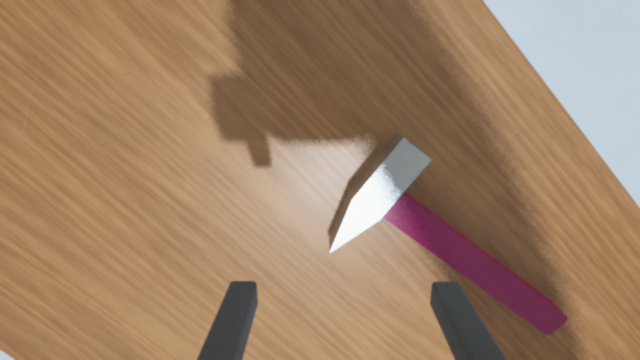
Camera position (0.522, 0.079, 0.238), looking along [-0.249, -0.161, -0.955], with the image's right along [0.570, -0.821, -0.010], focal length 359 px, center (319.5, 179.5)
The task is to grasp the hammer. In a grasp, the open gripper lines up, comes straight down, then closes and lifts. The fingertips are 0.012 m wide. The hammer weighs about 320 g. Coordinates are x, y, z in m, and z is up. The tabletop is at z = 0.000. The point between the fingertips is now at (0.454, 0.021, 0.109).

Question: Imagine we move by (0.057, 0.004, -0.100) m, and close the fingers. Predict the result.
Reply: A finger catches its edge, and pushes it aside.

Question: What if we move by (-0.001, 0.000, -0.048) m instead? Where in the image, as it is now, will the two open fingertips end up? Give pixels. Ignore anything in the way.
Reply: (271, 242) and (403, 242)
